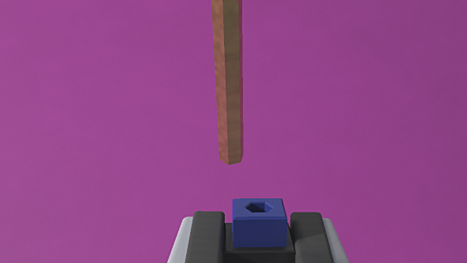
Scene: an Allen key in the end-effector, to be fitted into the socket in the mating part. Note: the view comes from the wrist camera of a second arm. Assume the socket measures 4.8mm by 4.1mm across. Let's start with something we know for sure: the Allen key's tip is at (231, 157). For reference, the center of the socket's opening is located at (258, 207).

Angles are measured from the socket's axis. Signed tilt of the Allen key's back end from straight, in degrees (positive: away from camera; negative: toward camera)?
-22.7°
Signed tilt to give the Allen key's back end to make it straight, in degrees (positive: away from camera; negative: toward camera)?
+22.7°
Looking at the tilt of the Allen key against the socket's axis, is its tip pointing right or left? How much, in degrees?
Right, 0.6 degrees
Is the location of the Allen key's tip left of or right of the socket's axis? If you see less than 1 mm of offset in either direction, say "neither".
Left
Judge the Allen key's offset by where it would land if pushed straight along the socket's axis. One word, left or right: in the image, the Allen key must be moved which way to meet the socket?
right
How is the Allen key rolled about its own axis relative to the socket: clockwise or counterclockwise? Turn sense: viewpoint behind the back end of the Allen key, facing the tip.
Counterclockwise
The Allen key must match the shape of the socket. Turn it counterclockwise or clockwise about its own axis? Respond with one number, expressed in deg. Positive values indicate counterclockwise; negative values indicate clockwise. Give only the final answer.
-15.0
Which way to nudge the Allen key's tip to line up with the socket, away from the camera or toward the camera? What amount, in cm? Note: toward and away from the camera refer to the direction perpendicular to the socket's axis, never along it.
Away, 0.72 cm
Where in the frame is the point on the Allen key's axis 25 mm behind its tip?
(227, 7)
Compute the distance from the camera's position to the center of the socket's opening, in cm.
9.7 cm
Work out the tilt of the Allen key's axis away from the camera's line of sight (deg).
48.0 degrees
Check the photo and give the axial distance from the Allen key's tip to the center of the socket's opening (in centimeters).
1.16 cm
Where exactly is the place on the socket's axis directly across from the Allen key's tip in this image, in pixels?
(260, 144)
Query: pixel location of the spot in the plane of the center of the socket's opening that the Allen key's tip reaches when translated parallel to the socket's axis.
(231, 224)
